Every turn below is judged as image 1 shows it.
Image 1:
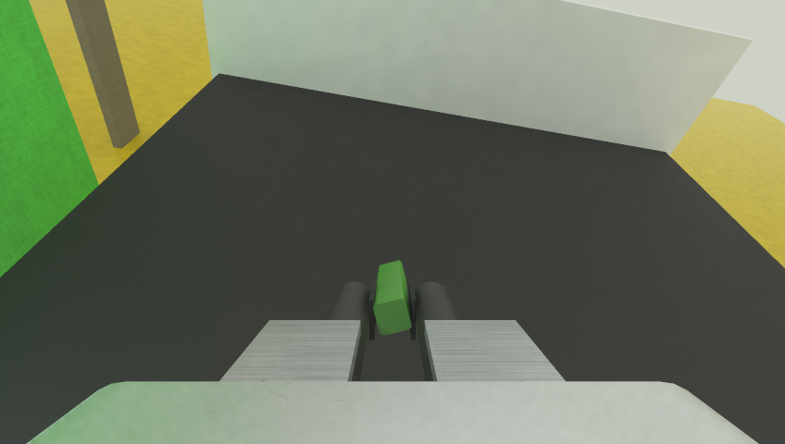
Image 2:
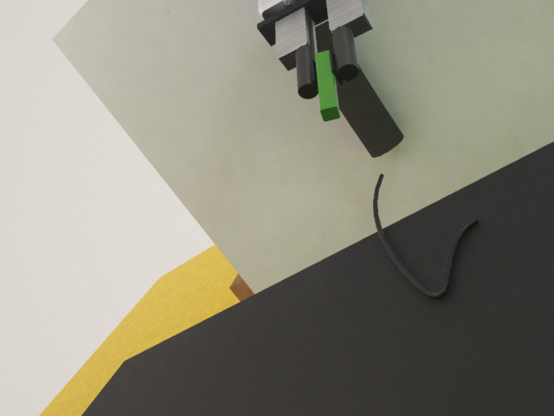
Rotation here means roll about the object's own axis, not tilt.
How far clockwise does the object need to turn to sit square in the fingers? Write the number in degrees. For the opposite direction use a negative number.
14.2
